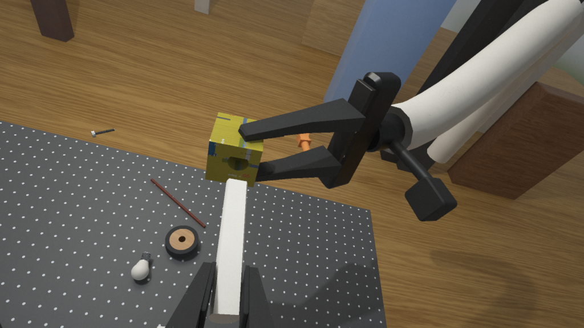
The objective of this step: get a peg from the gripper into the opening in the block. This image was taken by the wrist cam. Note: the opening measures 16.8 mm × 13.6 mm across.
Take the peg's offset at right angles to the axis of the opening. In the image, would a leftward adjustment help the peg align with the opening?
Yes
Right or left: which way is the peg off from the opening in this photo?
It's off to the right.
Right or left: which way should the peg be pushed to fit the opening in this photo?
It should be pushed to the left.
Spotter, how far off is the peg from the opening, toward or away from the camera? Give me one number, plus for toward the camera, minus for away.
+5.0 mm
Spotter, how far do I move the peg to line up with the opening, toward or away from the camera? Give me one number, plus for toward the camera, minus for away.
-5.0 mm
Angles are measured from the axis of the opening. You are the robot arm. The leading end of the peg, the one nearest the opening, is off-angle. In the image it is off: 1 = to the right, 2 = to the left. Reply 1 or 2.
2
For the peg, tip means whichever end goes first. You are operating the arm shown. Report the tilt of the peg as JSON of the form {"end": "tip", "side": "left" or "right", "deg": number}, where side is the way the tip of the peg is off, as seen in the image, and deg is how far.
{"end": "tip", "side": "left", "deg": 3}
